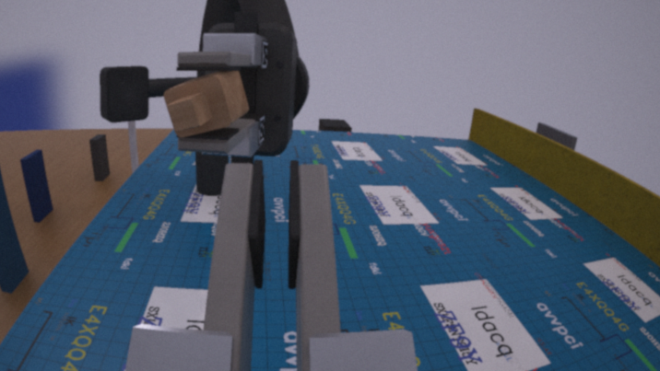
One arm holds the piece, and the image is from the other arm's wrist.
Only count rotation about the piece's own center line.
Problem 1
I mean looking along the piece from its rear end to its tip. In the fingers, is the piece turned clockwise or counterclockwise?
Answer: clockwise
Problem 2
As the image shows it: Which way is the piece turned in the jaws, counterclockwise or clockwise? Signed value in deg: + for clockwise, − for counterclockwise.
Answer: -16
